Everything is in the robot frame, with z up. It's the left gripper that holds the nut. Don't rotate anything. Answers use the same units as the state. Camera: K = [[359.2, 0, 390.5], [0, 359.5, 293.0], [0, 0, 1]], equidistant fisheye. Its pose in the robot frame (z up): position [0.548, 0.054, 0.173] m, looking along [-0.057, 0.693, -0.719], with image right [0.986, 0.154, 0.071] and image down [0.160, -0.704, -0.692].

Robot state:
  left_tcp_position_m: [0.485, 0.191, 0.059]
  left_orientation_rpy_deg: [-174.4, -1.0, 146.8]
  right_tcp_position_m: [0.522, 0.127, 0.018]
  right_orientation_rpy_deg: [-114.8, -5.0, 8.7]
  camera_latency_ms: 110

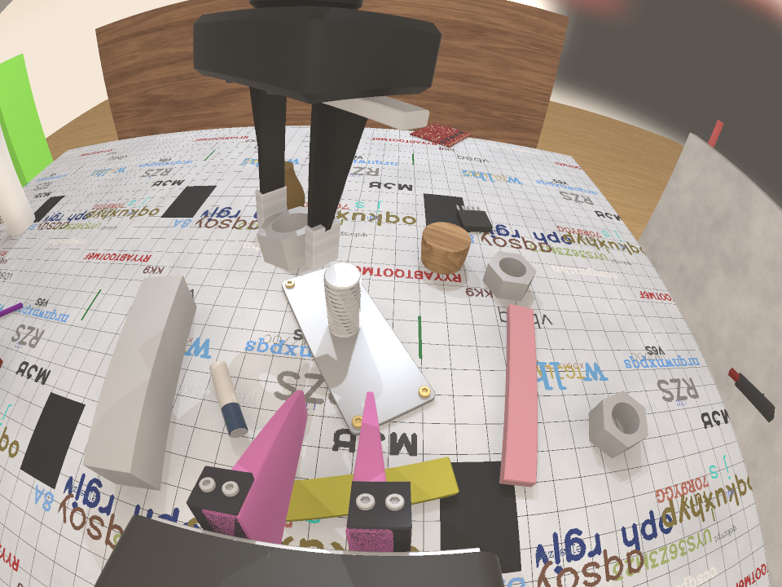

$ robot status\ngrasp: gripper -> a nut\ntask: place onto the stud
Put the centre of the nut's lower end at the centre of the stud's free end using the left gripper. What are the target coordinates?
[0.510, 0.187, 0.051]
